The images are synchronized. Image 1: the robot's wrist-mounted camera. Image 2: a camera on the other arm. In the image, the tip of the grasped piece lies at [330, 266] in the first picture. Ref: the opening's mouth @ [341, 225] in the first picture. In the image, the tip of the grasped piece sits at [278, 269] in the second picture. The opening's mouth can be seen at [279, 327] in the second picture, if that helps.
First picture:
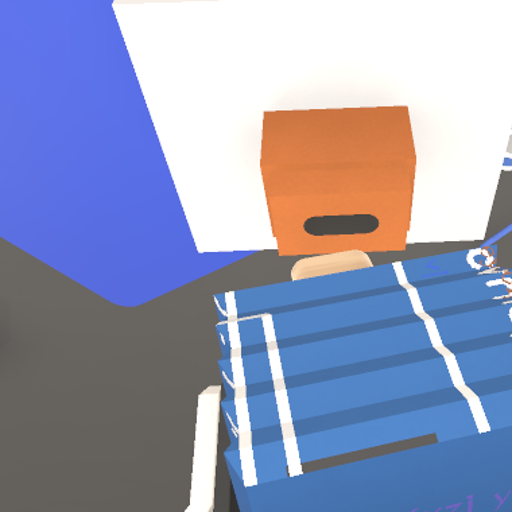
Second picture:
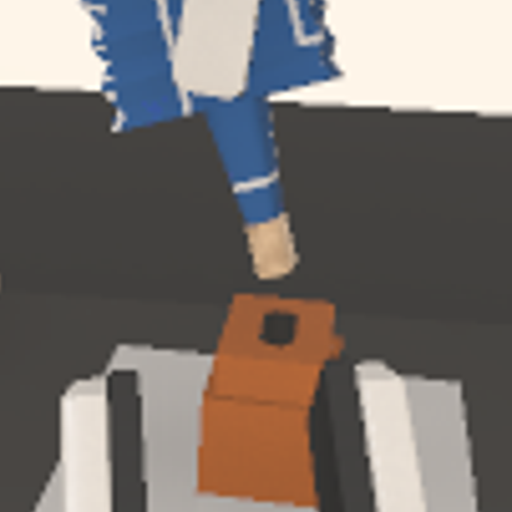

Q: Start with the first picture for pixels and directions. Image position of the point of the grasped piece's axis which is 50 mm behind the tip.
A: [395, 438]

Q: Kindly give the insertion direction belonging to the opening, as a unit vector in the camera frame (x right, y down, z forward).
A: [-0.05, -0.80, 0.59]

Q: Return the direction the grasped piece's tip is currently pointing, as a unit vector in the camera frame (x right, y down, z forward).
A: [-0.23, -0.55, 0.80]

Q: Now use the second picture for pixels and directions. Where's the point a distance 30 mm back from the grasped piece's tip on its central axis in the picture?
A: [240, 113]

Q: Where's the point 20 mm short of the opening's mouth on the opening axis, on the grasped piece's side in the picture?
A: [286, 228]

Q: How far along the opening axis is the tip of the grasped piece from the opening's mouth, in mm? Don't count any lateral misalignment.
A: 12.7 mm

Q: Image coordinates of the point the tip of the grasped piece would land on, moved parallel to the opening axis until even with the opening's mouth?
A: [273, 333]

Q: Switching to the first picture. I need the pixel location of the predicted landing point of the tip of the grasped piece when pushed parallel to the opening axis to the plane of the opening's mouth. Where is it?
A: [328, 223]

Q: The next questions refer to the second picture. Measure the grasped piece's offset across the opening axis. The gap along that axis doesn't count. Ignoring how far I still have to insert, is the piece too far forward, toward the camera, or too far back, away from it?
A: It's too far forward.

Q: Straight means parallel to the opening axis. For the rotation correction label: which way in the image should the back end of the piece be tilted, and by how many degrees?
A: Right, 18°

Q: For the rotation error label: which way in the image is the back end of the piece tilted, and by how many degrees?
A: Left, 18°

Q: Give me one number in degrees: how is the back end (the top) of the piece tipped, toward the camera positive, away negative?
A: -12°

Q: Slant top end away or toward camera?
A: toward

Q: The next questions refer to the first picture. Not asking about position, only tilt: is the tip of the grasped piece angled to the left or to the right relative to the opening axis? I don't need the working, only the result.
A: Left

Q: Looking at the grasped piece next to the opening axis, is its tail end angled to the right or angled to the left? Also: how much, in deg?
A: Right, 11°
